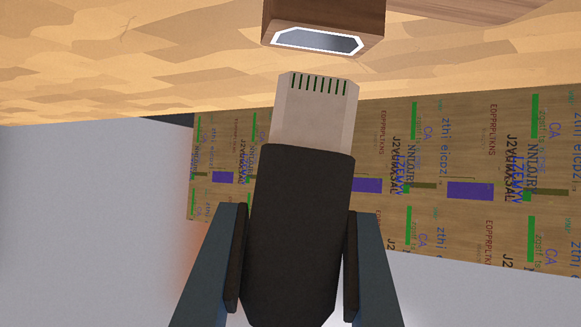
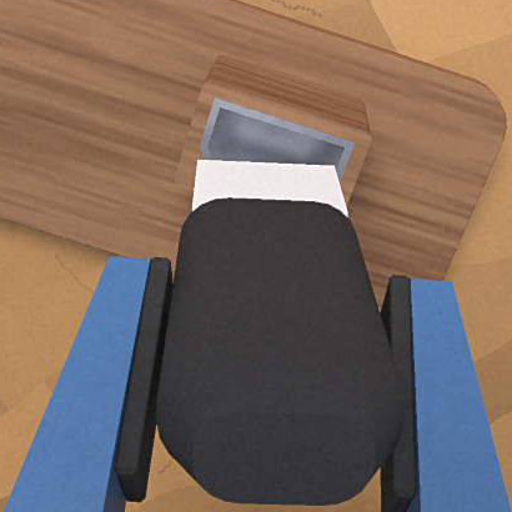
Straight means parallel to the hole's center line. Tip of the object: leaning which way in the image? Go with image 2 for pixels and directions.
Left

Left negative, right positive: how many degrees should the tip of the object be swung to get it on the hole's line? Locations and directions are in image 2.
5°

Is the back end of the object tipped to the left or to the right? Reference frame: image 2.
right

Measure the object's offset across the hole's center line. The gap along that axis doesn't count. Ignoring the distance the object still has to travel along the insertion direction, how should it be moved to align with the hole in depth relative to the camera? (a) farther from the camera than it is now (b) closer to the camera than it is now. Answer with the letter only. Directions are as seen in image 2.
b

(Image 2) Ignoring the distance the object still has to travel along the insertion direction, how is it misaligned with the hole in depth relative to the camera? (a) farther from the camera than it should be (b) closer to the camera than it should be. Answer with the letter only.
a

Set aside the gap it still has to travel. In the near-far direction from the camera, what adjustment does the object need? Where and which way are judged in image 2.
Move it nearer the camera.

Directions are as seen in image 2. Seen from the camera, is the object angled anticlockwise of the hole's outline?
Yes

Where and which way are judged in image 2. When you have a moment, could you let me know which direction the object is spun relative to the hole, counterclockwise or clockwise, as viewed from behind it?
Counterclockwise

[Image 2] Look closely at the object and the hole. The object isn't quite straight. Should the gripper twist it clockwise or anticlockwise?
clockwise
